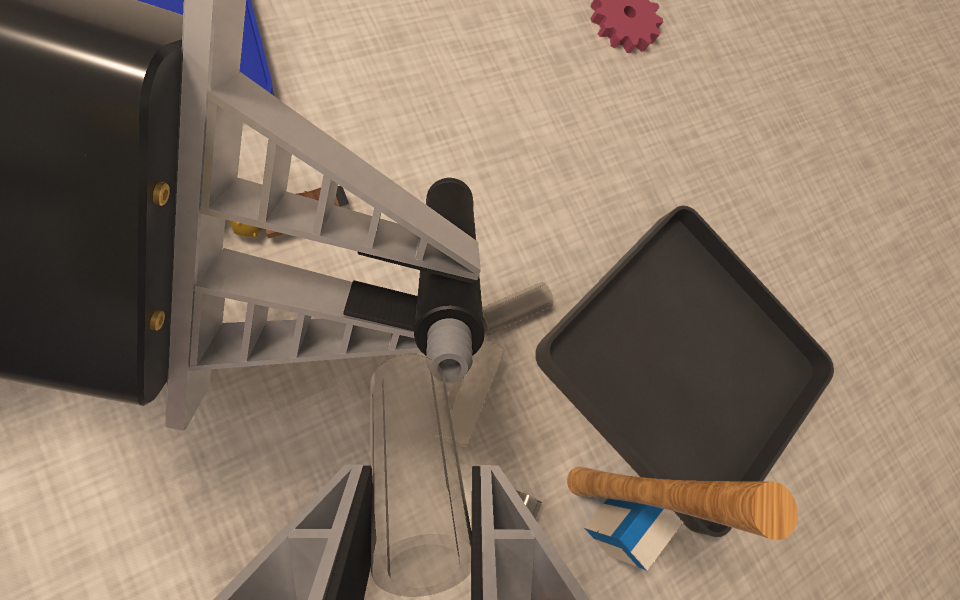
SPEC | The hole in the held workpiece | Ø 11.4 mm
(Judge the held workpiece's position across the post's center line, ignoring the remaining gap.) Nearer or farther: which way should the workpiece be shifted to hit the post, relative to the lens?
Nearer

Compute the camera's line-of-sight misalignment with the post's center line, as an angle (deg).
39

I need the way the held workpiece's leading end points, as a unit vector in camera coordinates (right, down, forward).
[-0.16, -0.53, 0.83]

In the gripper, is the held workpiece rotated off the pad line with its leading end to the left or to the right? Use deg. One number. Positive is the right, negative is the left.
-9

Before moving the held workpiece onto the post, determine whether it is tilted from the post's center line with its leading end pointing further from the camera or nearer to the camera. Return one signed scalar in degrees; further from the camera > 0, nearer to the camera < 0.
0

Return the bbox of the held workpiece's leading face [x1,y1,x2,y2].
[370, 353, 444, 409]

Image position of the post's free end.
(449, 368)

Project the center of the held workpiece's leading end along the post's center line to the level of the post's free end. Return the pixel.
(409, 370)

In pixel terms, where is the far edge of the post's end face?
(448, 382)

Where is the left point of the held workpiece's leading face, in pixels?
(370, 384)

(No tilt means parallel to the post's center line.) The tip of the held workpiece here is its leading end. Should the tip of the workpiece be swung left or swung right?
It should be swung right.

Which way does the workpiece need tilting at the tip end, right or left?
Right

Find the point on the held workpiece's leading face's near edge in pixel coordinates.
(408, 353)

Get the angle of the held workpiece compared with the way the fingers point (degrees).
14

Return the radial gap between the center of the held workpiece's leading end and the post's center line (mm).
9.2
